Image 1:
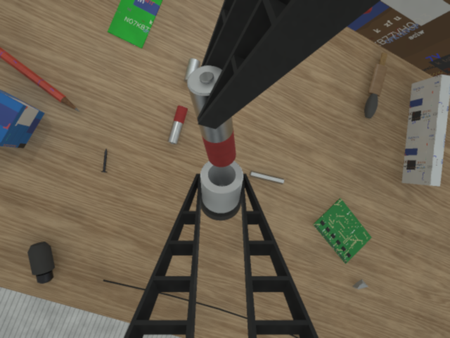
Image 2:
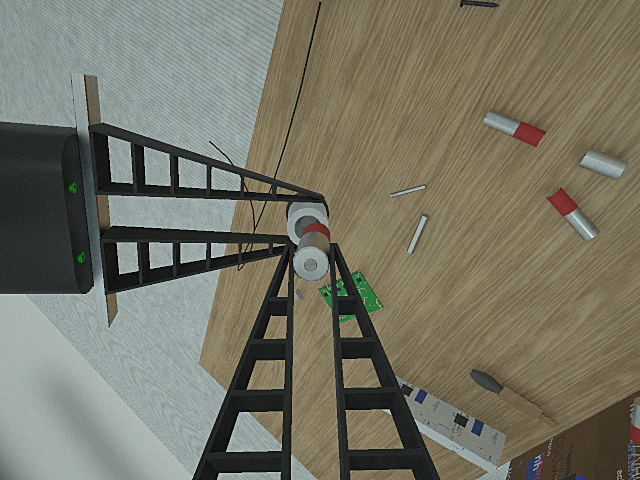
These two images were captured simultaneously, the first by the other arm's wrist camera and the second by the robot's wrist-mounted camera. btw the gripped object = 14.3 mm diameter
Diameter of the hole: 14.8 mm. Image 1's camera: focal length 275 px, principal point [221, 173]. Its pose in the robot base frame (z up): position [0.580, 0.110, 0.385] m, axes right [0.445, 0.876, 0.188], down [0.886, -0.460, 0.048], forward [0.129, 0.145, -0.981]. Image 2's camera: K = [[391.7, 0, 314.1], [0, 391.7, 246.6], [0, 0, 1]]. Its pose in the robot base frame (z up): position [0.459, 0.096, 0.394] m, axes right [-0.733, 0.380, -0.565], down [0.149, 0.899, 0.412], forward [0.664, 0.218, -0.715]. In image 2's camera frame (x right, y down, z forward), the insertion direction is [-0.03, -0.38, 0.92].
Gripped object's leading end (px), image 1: [221, 155]

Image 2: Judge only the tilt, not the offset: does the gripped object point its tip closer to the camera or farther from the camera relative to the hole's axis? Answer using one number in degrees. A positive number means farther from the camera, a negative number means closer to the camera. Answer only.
8

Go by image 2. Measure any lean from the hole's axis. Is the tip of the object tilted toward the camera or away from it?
away
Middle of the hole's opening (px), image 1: [221, 174]
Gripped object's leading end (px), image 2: [316, 236]

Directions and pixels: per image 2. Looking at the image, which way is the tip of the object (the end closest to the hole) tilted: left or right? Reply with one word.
right

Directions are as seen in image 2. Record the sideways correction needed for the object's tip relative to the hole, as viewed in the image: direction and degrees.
Left, 4°
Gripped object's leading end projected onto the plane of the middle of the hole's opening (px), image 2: [315, 228]
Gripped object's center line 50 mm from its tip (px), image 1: [207, 79]
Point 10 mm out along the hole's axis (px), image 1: [222, 163]
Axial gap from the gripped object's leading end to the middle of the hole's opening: 11 mm
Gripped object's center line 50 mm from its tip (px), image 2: [310, 264]

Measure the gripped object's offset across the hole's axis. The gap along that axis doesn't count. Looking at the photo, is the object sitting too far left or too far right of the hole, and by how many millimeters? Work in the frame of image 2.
Too far right, 4 mm

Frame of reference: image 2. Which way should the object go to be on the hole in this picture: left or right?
left
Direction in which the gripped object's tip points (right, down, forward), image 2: [0.05, -0.25, 0.97]
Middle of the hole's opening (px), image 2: [308, 228]
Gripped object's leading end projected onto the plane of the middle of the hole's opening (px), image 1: [221, 167]
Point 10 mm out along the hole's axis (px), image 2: [308, 235]
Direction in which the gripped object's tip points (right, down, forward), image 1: [0.10, 0.46, 0.88]

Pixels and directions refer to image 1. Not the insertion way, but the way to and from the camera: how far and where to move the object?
4 mm closer to the camera

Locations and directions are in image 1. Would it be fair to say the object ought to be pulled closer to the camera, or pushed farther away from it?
pulled
